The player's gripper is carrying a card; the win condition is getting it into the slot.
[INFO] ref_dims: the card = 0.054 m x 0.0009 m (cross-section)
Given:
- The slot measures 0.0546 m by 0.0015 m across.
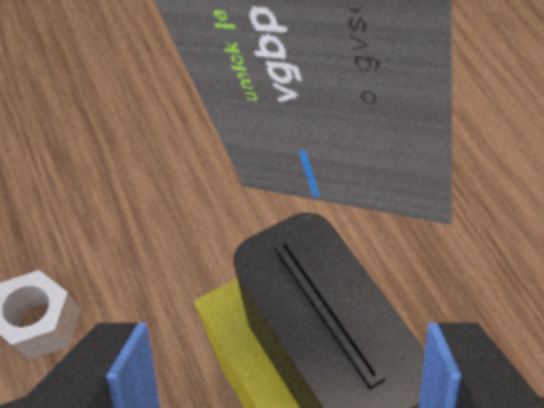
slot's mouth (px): (326, 306)
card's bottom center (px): (340, 203)
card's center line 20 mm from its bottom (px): (323, 140)
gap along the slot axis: 47.1 mm
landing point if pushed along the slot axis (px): (333, 298)
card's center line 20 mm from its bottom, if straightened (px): (344, 142)
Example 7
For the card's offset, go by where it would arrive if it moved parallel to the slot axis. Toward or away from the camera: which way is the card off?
Away from the camera
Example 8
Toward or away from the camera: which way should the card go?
Toward the camera
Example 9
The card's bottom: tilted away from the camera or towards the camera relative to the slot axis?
towards
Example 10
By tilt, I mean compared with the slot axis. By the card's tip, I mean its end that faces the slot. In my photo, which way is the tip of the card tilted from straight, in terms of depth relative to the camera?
Toward the camera
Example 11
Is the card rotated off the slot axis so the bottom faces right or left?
right
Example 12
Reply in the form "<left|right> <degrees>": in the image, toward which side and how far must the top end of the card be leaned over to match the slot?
right 13
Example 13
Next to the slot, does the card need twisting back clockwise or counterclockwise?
clockwise
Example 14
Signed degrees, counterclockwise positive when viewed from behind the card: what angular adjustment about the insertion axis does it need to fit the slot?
-36
